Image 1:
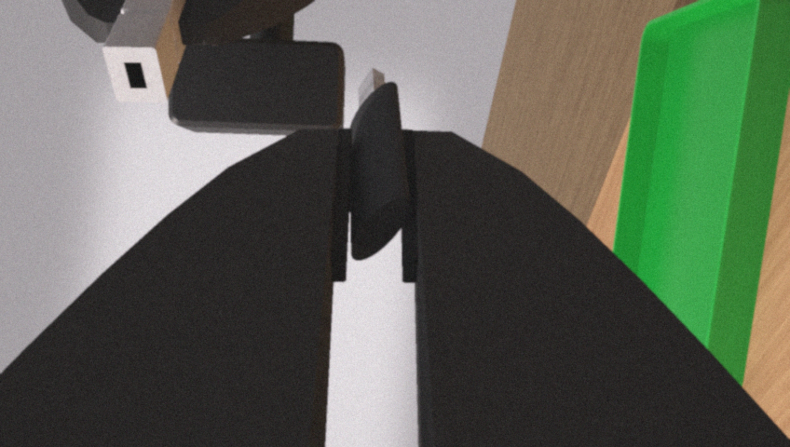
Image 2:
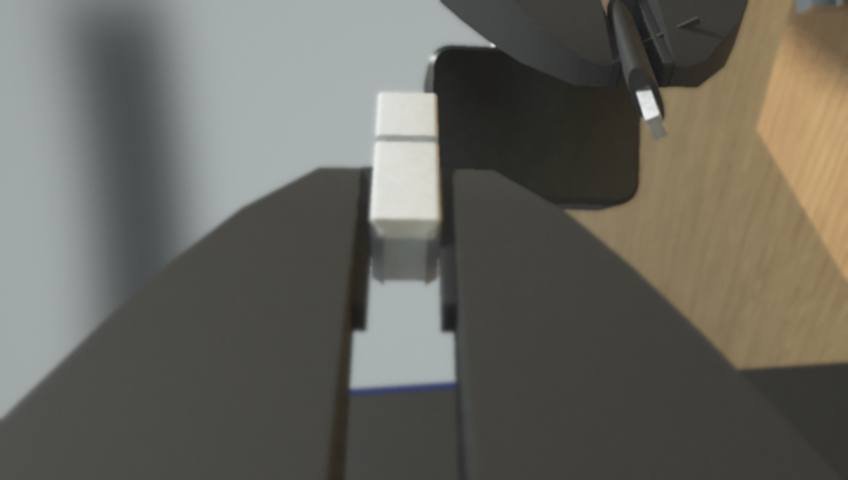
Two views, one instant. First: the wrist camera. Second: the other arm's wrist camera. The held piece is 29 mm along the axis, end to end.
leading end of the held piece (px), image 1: (371, 80)
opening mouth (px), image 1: (135, 75)
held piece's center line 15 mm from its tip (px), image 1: (375, 148)
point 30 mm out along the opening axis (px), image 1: (71, 234)
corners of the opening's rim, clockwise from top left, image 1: (123, 62), (141, 62), (147, 88), (130, 88)
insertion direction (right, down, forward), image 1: [-0.01, -0.71, 0.71]
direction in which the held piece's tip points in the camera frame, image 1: [-0.05, -0.67, 0.74]
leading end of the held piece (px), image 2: (656, 127)
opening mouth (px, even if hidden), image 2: (407, 123)
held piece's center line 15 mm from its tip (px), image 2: (637, 71)
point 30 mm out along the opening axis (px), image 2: (409, 7)
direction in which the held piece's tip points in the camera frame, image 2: [-0.04, 0.64, -0.76]
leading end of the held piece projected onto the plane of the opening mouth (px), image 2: (661, 141)
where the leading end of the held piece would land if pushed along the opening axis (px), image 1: (371, 68)
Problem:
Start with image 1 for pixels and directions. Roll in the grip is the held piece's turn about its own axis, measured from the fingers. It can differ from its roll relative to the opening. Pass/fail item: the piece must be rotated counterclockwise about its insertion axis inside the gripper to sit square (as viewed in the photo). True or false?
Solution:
True
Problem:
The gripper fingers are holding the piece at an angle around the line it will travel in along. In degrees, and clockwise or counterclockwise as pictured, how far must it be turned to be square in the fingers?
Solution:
31 degrees, counterclockwise
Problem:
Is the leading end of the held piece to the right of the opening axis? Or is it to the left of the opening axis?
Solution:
right
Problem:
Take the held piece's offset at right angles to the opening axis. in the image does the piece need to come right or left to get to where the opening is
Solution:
left
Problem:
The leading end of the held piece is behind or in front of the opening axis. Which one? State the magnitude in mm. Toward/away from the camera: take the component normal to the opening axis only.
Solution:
10.5 mm in front
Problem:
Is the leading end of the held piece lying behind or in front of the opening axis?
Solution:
in front
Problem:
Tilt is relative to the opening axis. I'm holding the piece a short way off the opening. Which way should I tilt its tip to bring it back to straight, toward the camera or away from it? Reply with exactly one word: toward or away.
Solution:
toward
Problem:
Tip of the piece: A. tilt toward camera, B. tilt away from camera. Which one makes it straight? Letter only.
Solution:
A
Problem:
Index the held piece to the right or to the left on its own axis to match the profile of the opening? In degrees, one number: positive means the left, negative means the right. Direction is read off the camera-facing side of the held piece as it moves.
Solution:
+31
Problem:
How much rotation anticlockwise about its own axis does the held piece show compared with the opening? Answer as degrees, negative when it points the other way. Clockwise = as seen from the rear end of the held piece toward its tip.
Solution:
-31
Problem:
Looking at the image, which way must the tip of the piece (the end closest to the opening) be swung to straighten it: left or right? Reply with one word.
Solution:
right
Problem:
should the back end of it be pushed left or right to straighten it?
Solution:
left
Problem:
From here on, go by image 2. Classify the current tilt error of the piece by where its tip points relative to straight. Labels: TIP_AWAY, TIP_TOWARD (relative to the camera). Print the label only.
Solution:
TIP_TOWARD
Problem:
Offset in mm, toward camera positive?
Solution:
-10.1 mm
